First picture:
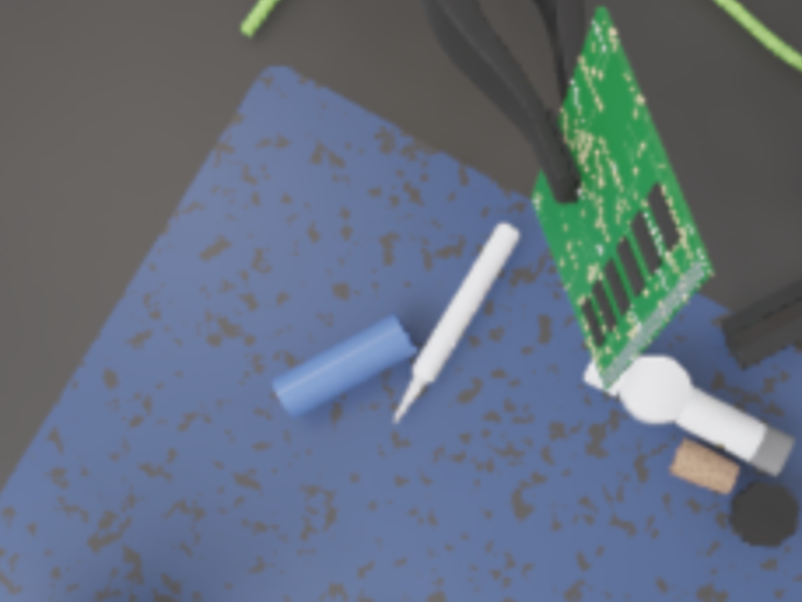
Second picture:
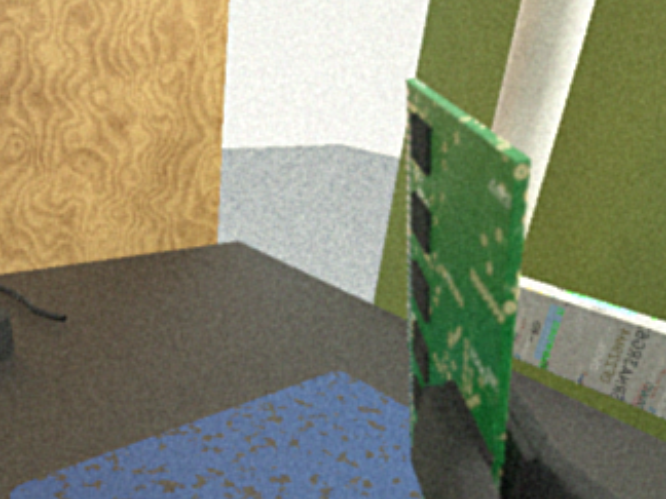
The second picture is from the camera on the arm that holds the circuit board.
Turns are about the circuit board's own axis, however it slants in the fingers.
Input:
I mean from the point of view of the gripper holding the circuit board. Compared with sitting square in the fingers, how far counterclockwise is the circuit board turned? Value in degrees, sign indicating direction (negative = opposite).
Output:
8.7
